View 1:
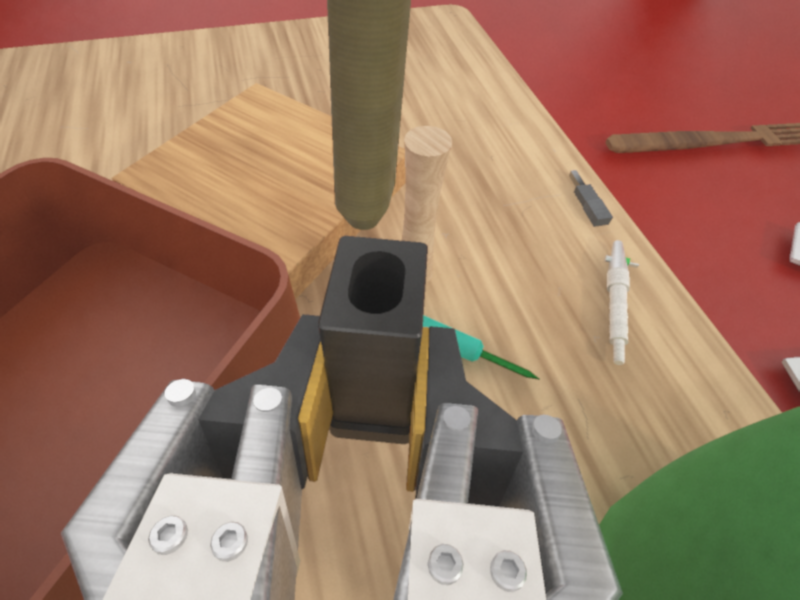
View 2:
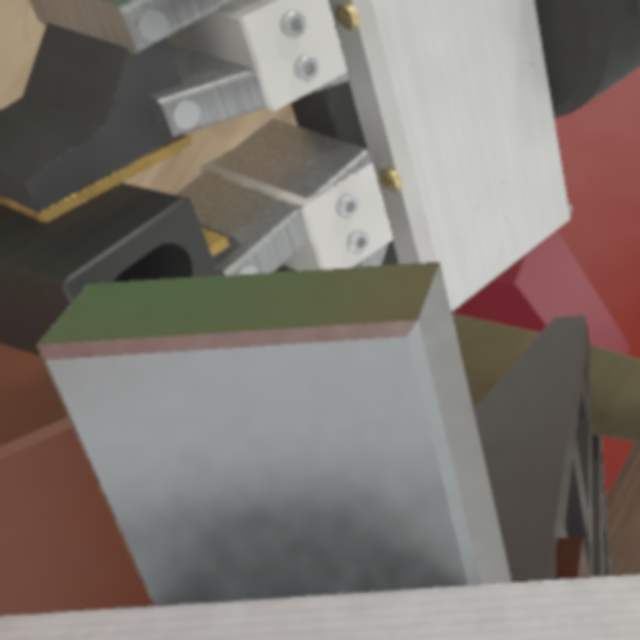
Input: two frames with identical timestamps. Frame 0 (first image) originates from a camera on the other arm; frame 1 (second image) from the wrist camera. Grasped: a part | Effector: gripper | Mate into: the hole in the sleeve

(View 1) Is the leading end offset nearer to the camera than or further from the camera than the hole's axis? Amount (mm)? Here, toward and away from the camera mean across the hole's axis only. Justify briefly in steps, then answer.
View 1: leading end at (365, 212), hole at (377, 280)
View 2: leading end at (257, 310), hole at (151, 286)
Let g be the gap along the axis, d the offset away from view 1's camera, and s the offset to the right in view 1
s ≈ -1.8 mm
In view 1 it looks 10.2 mm out along the axis: 0.67 g + 0.74 d + 0.01 s = 10.2
In view 2 it looks 14.1 mm out along the axis: 0.7 g - 0.41 d - 0.59 s = 14.1
Solving: g = 17.5 mm, d = -2.0 mm
Answer: nearer, 2.0 mm
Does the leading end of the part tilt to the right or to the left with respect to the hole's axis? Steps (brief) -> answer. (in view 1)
Leading end at (365, 212)
20 mm back along its center line: (369, 78)
If it were straight, that would be at (362, 78)
The difference has a component of 6.9 px to the right
At about 8.55 px/mm, that's 6.9 / 8.55 = 0.8 mm
Its tail end leans asin(0.8 / 20) = 2° that way, so its leading end points to the left
Answer: left
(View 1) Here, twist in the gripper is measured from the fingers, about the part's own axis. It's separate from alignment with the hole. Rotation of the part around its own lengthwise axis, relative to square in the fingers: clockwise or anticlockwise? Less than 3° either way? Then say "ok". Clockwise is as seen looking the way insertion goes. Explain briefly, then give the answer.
Across its leading end, its midline runs from (350, 210) to (380, 215)
Square in the fingers, that would run from (350, 210) to (380, 215)
So it's rolled about 0°
Answer: ok
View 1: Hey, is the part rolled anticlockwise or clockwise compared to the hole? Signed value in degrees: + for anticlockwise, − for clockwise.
-4
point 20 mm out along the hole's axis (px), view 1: (377, 191)
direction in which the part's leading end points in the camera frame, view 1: [-0.08, 0.64, 0.77]
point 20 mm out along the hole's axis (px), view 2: (256, 314)
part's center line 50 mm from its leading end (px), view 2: (553, 380)
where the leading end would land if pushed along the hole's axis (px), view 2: (166, 286)
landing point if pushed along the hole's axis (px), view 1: (367, 288)
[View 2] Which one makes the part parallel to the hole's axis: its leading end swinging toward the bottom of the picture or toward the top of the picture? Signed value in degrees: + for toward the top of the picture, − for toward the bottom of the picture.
1
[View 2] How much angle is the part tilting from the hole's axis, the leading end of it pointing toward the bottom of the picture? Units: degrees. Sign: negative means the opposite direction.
1
